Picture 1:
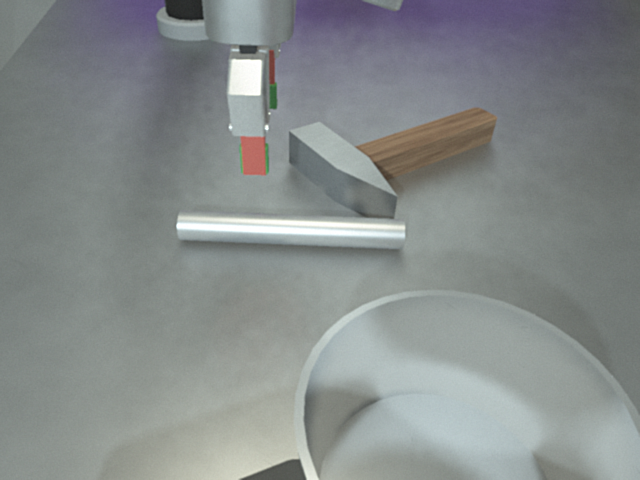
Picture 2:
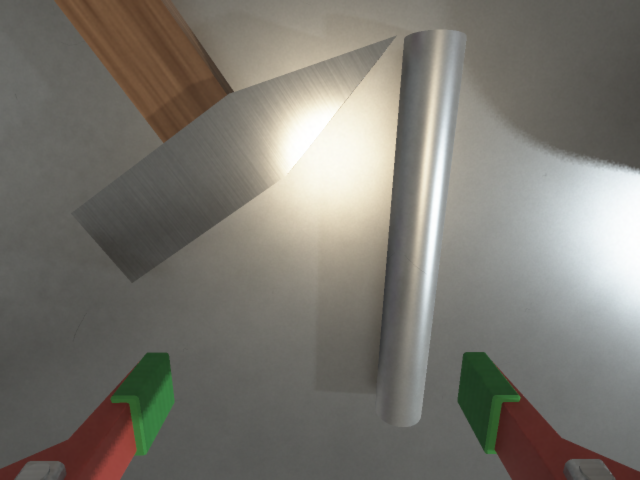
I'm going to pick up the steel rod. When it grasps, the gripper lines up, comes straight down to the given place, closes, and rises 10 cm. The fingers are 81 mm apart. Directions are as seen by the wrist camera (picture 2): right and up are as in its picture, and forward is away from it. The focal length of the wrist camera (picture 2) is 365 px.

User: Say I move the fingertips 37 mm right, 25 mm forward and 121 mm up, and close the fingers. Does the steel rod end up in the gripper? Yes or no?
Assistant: No

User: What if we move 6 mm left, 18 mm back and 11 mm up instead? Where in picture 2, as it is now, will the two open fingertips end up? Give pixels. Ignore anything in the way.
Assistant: (115, 358) and (462, 357)

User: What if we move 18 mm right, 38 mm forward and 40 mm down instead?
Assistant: (259, 446) and (469, 445)
